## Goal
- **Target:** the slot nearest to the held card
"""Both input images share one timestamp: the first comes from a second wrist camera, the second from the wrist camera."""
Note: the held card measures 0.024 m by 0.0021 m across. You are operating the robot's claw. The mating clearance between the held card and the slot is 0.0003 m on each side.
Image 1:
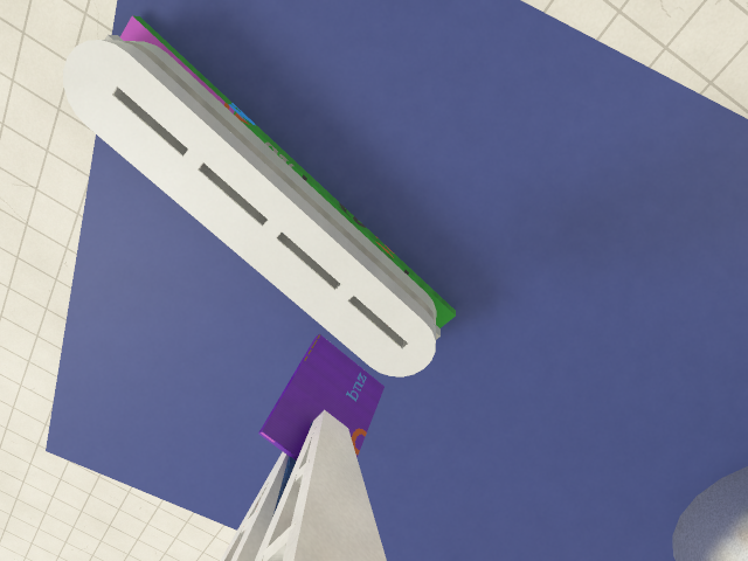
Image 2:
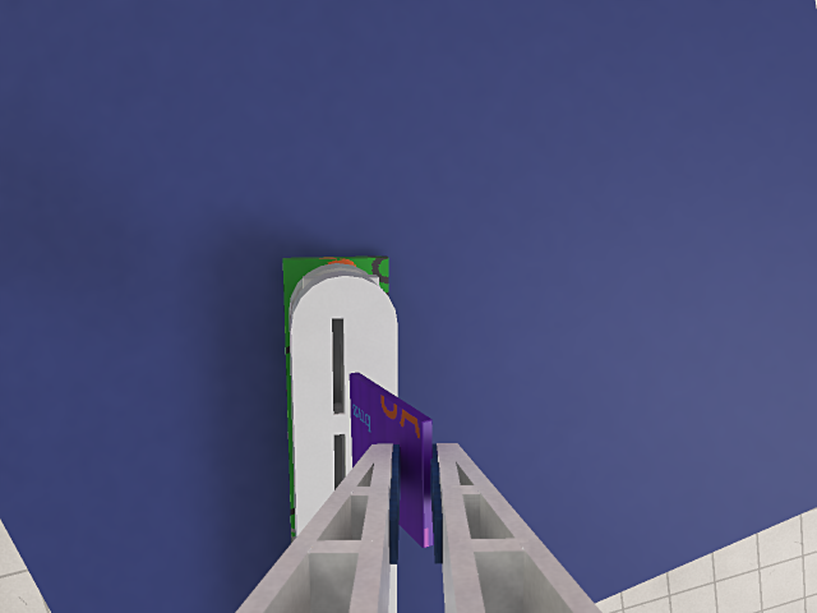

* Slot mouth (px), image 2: (338, 366)
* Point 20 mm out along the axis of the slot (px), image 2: (346, 392)
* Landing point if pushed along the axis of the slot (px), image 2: (342, 387)
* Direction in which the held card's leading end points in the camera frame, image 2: [-0.47, -0.18, 0.87]
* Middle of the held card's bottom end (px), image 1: (350, 361)
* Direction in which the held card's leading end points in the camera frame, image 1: [0.31, -0.59, 0.74]
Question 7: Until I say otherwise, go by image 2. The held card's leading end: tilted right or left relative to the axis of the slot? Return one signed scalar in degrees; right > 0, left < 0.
-16
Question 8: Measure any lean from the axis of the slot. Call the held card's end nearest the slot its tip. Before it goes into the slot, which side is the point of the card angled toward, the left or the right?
It's angled toward the left.
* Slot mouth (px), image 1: (378, 322)
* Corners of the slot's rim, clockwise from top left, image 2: (332, 318), (343, 318), (344, 413), (333, 414)
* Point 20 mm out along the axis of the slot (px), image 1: (370, 357)
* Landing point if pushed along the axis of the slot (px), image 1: (364, 314)
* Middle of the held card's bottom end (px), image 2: (355, 426)
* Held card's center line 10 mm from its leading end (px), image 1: (337, 389)
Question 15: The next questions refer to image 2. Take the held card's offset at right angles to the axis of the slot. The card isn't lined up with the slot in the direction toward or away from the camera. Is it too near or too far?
Too far
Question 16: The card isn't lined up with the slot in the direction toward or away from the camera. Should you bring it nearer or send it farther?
Nearer
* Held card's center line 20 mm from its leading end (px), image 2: (397, 460)
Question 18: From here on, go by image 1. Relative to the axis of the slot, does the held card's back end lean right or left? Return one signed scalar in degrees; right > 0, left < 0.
-8
